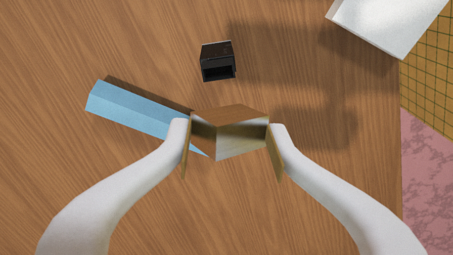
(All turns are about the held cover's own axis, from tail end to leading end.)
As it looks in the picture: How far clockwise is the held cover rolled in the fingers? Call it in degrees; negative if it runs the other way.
-2.3
